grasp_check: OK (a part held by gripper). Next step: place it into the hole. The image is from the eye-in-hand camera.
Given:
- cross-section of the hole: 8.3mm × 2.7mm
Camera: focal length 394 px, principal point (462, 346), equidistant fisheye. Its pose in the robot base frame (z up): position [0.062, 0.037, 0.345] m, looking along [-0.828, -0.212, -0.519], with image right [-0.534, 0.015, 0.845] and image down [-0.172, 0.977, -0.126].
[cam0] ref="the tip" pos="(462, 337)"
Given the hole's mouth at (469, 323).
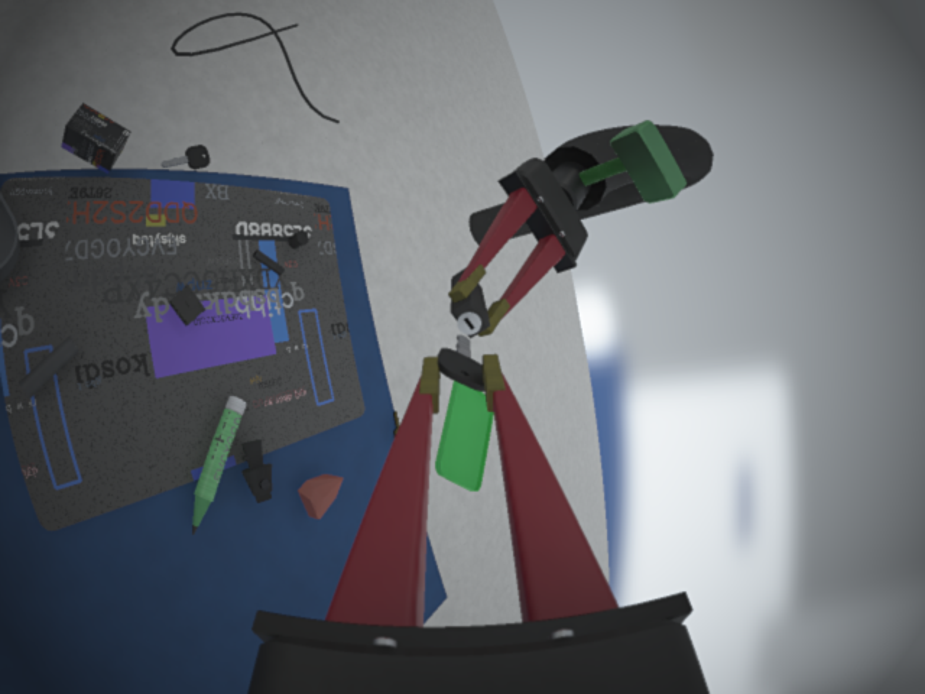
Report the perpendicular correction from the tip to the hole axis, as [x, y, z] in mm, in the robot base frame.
[-0.5, -2.4, 4.2]
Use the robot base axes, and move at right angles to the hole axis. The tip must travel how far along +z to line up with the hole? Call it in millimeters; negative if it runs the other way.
+4.2
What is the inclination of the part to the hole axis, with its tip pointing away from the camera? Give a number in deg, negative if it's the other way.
+4.4
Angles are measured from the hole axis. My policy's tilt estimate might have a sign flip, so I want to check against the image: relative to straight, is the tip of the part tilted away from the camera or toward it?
The tip is tilted away from the camera.
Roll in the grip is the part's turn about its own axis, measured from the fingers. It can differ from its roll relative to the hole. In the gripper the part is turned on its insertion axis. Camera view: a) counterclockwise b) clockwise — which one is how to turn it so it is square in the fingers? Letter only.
a
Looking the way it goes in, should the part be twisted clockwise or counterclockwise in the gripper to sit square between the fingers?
It should be twisted counterclockwise in the gripper.
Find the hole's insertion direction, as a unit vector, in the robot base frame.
[-0.66, -0.62, -0.43]
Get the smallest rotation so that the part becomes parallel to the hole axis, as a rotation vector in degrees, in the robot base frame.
[-2, -1, 4]
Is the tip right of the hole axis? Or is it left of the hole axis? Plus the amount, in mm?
4.0 mm left
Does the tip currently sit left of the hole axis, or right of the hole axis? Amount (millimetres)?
4.0 mm left
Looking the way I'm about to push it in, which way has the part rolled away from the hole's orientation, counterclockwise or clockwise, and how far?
Counterclockwise, 27.6°.
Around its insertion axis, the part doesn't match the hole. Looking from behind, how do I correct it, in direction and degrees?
Clockwise by 27.6°
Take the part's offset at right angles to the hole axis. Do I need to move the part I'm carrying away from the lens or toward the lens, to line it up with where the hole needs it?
I need to move it toward the lens.
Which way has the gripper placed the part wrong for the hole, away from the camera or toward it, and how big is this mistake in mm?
Away from the camera, 2.8 mm.
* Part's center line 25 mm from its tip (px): (463, 354)
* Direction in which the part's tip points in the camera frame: [0.00, -0.37, 0.93]
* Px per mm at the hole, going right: 1.7
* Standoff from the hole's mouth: 12.1 mm
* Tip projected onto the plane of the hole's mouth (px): (462, 328)
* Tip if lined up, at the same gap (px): (469, 332)
